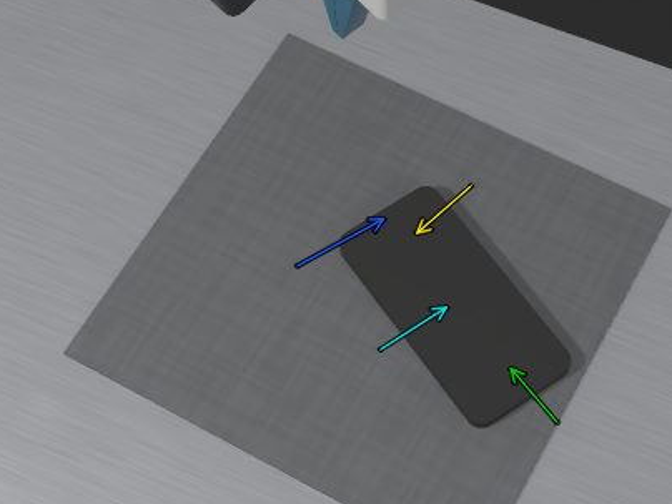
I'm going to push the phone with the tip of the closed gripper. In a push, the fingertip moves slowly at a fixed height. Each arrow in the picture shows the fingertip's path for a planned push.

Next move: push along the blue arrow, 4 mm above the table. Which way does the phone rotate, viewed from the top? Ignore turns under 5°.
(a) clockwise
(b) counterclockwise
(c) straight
a

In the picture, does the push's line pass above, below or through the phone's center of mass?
Above it

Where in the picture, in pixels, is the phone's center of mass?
(452, 303)

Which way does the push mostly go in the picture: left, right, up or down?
right

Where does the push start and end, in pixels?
From (297, 266) to (383, 219)
